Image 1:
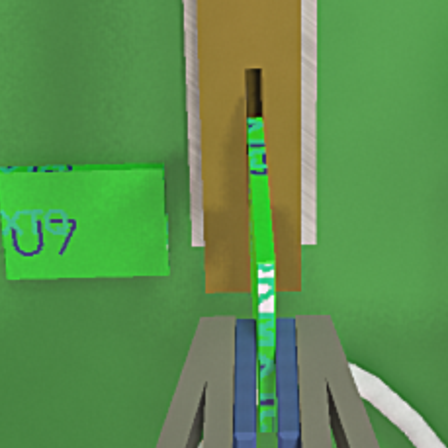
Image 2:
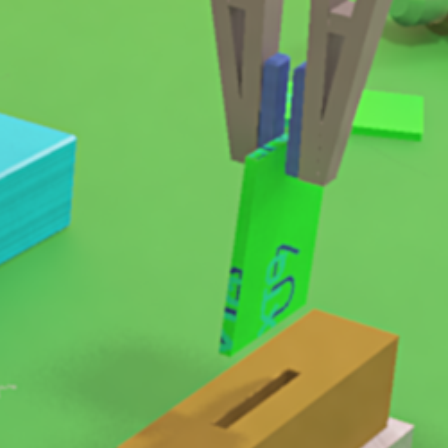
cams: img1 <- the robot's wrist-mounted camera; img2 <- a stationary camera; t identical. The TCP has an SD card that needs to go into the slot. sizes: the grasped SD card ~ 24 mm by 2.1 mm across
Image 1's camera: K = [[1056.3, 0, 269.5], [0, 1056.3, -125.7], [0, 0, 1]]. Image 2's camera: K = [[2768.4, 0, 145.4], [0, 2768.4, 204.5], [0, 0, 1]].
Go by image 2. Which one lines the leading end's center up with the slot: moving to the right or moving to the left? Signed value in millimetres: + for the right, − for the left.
0
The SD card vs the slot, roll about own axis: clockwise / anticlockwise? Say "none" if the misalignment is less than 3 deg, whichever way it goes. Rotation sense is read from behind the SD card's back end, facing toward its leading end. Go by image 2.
none
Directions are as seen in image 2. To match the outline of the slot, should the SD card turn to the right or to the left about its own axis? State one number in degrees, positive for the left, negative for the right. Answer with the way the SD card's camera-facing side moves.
0.0
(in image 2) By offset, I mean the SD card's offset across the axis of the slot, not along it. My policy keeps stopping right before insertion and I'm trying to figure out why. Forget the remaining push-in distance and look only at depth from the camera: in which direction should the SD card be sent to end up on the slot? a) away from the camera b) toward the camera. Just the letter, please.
a
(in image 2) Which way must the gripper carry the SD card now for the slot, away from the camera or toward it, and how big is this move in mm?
Away from the camera, 1 mm.
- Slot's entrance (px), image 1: (254, 140)
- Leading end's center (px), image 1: (256, 190)
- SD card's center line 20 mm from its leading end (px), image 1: (262, 282)
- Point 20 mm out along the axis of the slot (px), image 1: (254, 217)
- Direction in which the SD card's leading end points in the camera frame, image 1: [-0.05, -0.29, 0.95]
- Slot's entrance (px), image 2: (257, 397)
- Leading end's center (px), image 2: (263, 329)
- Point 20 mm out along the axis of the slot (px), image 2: (270, 279)
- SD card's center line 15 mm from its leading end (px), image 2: (276, 239)
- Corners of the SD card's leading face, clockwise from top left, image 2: (218, 353), (294, 301), (306, 305), (230, 358)
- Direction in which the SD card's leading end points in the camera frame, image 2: [-0.11, 0.91, 0.41]
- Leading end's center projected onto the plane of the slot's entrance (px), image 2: (255, 400)
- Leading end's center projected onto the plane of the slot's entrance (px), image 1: (255, 145)
